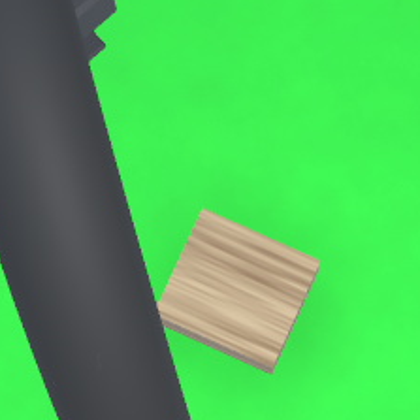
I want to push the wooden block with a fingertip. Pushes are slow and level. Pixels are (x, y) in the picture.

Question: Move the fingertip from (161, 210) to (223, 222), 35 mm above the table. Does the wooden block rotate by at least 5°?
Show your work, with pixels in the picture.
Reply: In the picture, it goes mostly right.
The center of mass is at (237, 293).
The push's line passes above the center of mass.
Pushing right, above the center of mass, turns it clockwise.
Answer: Yes.
